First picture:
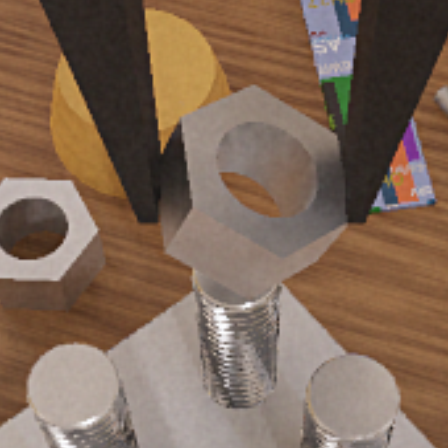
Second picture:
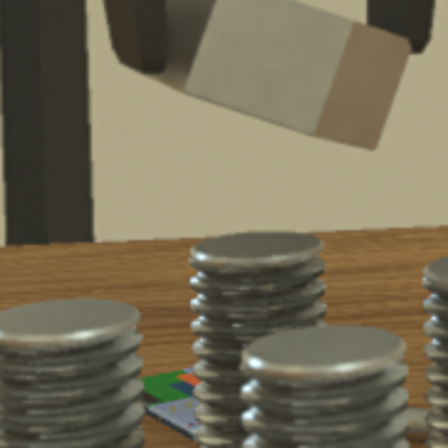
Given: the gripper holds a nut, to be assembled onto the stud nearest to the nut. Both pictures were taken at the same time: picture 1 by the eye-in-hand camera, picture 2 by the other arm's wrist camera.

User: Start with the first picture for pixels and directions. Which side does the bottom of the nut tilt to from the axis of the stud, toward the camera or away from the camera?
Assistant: away

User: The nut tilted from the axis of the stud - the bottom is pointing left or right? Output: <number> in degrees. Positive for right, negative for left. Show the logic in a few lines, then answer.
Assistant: Bottom at (235, 216)
10 mm back along its center line: (259, 182)
If it were straight, that would be at (234, 178)
The difference has a component of 24.4 px right
At about 6.63 px/mm, that's 24.4 / 6.63 = 3.7 mm
Its back end leans asin(3.7 / 10) = 22° that way, so its bottom points left
Answer: -22
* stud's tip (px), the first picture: (236, 268)
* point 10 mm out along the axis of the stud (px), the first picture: (236, 236)
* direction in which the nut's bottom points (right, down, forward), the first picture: [-0.37, 0.33, 0.87]
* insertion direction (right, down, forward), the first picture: [0.00, 0.38, 0.93]
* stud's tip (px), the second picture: (257, 244)
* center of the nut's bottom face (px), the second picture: (253, 111)
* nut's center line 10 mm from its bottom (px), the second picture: (283, 29)
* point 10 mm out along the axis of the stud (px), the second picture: (255, 159)
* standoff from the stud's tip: 15.6 mm
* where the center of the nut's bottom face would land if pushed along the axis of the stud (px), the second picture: (257, 244)
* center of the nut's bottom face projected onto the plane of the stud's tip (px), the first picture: (236, 268)
